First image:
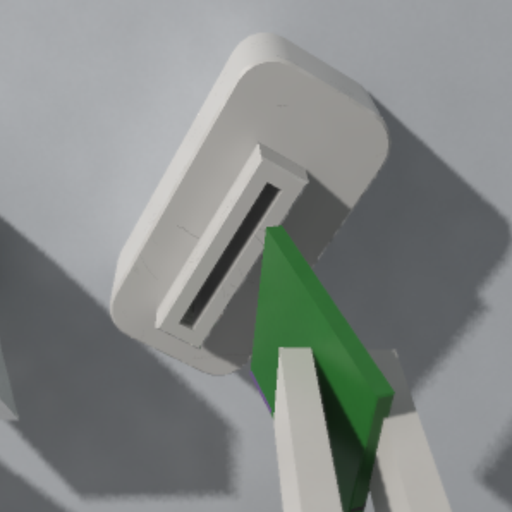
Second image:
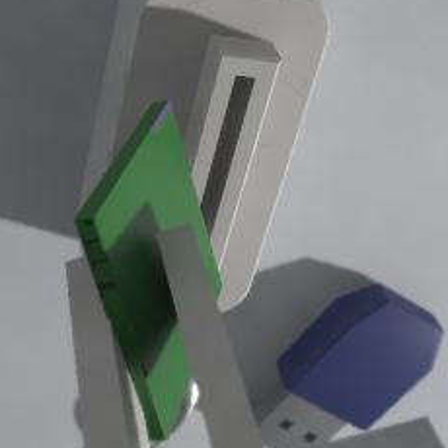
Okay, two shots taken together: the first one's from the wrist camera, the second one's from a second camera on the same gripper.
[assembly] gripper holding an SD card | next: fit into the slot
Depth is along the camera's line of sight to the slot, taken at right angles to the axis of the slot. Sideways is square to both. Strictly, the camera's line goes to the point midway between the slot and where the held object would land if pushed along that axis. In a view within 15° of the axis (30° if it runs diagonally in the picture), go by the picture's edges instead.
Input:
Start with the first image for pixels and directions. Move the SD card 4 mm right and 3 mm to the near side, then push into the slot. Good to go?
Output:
No. That move goes the wrong way. Swing the SD card's tail end 16° left and 12° to the near side, pivoting on its leading end. Twist it 28° clockwise, as seen from its tail end. Shift the SD card 4 mm left and 3 mm to the near side. Then slide it straight in.
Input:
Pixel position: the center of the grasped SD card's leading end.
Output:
[264, 303]
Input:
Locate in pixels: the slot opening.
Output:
[228, 259]
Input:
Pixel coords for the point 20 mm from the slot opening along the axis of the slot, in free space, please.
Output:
[231, 329]
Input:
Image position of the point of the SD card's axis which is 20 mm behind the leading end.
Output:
[322, 403]
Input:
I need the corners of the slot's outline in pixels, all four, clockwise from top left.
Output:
[267, 181], [282, 190], [193, 330], [178, 323]
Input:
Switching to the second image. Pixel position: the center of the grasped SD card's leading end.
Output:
[188, 196]
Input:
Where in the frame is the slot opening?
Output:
[220, 169]
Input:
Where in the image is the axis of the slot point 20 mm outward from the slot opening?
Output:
[253, 251]
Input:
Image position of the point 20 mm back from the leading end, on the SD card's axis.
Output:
[151, 275]
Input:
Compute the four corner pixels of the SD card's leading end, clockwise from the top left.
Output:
[152, 102], [170, 98], [222, 284], [205, 287]
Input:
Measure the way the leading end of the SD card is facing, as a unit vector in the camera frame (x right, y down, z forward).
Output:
[0.35, -0.47, 0.81]
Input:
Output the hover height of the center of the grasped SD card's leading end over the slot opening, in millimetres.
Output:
8
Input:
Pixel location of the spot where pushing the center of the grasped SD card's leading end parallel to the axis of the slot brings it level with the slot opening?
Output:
[178, 165]
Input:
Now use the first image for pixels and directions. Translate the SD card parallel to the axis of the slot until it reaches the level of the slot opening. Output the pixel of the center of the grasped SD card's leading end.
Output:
[261, 276]
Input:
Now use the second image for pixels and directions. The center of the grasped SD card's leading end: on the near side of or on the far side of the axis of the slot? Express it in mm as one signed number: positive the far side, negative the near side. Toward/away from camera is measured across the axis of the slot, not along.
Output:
-3
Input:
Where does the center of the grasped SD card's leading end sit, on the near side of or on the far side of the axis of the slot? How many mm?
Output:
3 mm to the near side
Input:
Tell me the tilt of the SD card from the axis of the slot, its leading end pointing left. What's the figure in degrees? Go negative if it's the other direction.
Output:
-17
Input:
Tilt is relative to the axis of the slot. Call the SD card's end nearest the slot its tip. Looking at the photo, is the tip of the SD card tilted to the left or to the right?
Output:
To the right.
